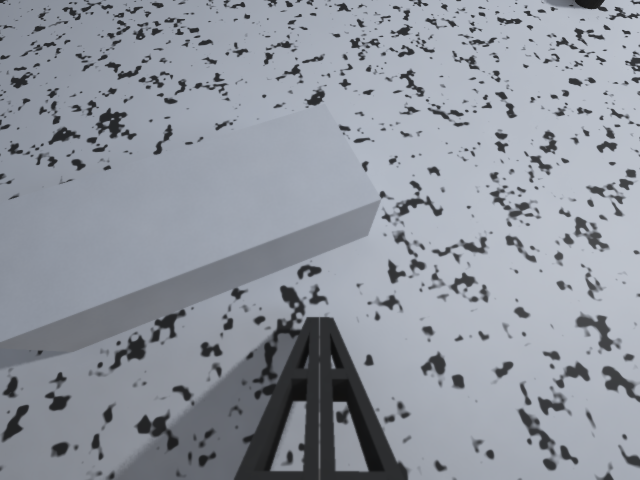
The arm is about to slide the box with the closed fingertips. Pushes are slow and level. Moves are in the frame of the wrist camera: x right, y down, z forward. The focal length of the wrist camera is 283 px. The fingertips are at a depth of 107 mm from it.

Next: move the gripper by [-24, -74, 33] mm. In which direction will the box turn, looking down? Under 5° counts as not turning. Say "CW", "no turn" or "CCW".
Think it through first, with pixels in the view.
The push goes from [319, 324] to [271, 155].
In the view, it goes mostly up.
The center of mass is at [204, 222]. Projected to the push's height, it's at [211, 231].
The push's line passes right of the center of mass.
Pushing up, right of the center of mass, turns it counterclockwise.
Answer: CCW

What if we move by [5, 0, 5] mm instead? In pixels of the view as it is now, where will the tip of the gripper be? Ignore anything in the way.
[332, 320]

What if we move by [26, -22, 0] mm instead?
[387, 267]
